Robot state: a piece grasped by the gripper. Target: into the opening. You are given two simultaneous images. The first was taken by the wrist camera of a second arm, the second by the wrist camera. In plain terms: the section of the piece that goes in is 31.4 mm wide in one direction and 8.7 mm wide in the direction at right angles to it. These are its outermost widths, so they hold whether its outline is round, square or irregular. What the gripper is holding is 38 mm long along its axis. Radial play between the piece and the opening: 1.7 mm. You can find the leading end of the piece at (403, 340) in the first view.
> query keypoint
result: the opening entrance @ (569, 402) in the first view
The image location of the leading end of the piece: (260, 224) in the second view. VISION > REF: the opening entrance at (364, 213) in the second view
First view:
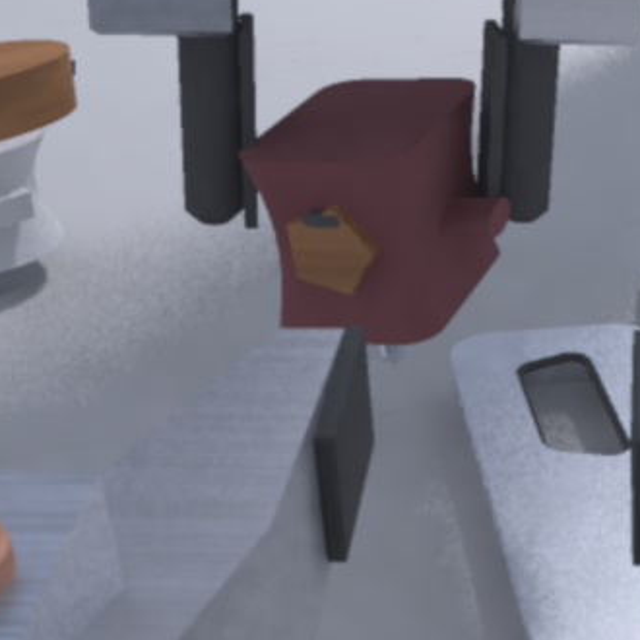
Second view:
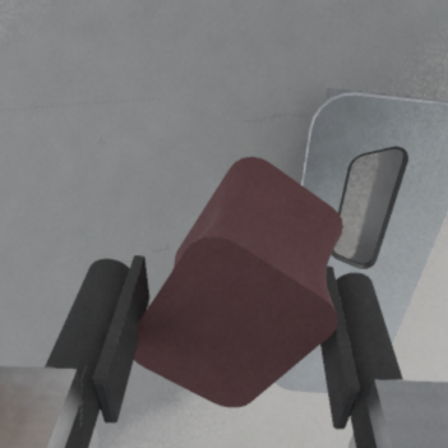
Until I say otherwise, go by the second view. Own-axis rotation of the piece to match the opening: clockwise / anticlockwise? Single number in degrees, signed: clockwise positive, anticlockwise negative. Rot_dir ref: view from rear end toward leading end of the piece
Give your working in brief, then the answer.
Across its leading end, its midline runs from (252, 219) to (268, 230)
Matched to the opening, that would run from (251, 223) to (270, 226)
So it's rolled about 28° clockwise
Answer: -28
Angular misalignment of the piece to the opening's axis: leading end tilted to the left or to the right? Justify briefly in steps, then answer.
Leading end at (260, 224)
30 mm back along its center line: (233, 307)
If it were straight, that would be at (253, 310)
The difference has a component of 19.5 px to the left
At about 5.27 px/mm, that's 19.5 / 5.27 = 3.7 mm
Its rear end leans asin(3.7 / 30) = 7° that way, so its leading end points to the right
Answer: Right
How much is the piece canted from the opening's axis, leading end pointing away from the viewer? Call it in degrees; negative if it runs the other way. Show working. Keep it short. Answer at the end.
Leading end at (260, 224)
30 mm back along its center line: (233, 307)
If it were straight, that would be at (253, 310)
The difference has a component of 4.1 px toward the viewer
At about 4.05 px/mm, that's 4.1 / 4.05 = 1.0 mm
Its rear end leans asin(1.0 / 30) = 2° that way, so its leading end points away from the viewer
Answer: +2
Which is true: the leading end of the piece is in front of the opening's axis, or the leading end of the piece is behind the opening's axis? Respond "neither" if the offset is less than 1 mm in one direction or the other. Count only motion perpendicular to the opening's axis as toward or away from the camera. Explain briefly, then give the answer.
The second view: leading end at (260, 224), opening at (364, 213)
The first view: leading end at (403, 340), opening at (569, 402)
Let g be the gap along the axis, d the offset away from the second view's camera, and s the offset to the right in the second view
s ≈ -26.1 mm
In the second view it looks -4.4 mm out along the axis: 0.52 g + 0.83 d + 0.17 s = -4.4
In the first view it looks 9.6 mm out along the axis: 0.88 g - 0.43 d + 0.21 s = 9.6
Solving: g = 13.1 mm, d = -8.2 mm
Answer: In front
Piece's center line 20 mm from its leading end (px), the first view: (382, 227)
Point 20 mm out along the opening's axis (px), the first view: (571, 294)
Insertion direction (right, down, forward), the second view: [0.03, -0.67, 0.74]
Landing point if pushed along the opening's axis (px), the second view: (262, 197)
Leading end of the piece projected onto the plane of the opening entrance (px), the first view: (406, 411)
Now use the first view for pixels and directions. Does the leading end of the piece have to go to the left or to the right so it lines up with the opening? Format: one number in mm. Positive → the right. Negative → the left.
+27.2
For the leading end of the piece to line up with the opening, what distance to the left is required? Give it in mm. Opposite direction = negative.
-27.2
